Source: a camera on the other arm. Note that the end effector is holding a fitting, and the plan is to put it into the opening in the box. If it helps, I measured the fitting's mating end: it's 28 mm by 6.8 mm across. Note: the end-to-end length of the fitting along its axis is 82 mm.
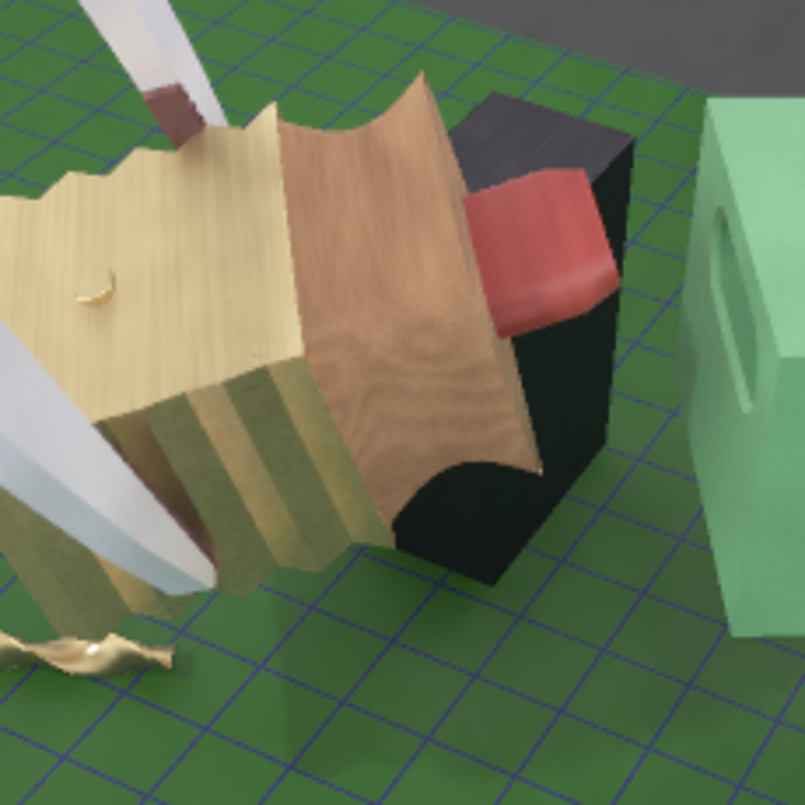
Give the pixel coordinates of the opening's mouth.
[732, 307]
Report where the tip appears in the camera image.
[602, 226]
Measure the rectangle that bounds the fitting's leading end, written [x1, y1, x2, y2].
[582, 162, 623, 292]
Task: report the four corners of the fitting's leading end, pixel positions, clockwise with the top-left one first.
[582, 162], [613, 257], [623, 292], [592, 197]
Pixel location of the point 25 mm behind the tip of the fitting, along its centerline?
[419, 287]
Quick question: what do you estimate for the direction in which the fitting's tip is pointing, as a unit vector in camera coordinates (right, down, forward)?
[0.95, -0.30, -0.10]
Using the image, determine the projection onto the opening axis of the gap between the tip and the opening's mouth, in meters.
0.014
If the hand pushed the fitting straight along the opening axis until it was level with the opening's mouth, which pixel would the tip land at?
[712, 225]
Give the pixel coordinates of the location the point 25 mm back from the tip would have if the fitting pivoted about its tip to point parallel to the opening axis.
[408, 228]
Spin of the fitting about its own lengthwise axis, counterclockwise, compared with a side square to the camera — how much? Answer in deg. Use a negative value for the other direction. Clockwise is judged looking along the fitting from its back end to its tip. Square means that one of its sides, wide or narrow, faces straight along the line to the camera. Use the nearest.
-34.4
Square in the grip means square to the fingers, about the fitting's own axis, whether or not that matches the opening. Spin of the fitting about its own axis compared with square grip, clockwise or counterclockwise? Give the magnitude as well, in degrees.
11.5° counterclockwise
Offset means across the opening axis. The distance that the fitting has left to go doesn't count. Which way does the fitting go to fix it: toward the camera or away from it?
Toward the camera, 13 mm.
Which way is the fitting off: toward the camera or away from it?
Away from the camera, 13 mm.
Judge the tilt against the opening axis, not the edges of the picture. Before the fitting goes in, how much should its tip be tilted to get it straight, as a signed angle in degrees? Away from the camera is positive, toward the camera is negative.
+7.5°
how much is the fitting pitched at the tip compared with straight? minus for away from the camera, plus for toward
+7.5°
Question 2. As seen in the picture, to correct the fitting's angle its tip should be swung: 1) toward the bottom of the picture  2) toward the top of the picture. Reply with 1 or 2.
1
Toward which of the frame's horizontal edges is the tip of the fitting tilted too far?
Toward the top edge
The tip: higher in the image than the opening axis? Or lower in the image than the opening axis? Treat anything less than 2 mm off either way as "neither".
Higher
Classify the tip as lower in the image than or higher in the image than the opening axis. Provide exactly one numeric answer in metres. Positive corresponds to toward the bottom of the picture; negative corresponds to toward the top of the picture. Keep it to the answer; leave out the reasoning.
-0.010
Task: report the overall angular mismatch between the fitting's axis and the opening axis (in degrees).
18.9
